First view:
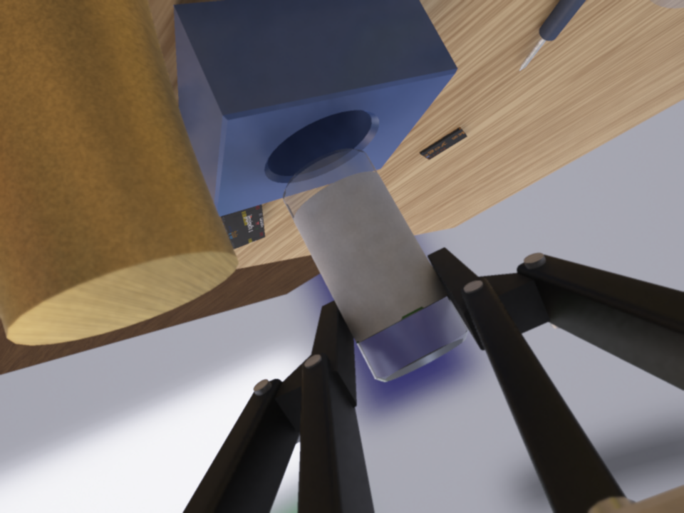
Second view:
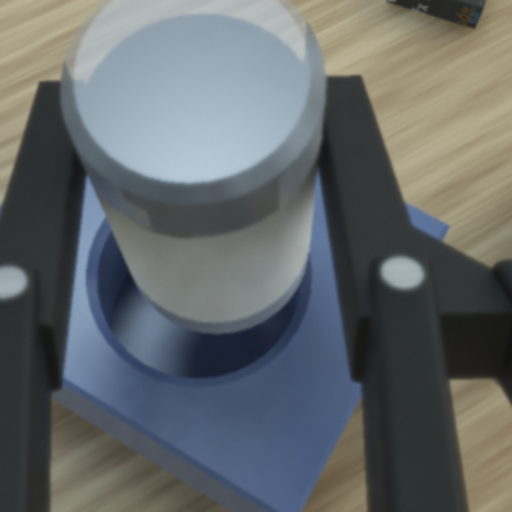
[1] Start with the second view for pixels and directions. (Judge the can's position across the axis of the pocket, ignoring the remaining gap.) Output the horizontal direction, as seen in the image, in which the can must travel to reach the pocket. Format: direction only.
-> left

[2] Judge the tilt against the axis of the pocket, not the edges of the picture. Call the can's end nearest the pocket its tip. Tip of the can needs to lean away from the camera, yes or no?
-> No

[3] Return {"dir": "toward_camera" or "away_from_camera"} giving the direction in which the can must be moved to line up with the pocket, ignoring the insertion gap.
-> {"dir": "toward_camera"}

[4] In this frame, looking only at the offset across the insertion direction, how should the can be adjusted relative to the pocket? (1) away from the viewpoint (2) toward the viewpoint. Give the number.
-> 2

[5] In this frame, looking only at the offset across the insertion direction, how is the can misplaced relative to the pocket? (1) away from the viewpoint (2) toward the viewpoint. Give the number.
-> 1

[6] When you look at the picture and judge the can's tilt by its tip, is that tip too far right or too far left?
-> The tip is too far right.
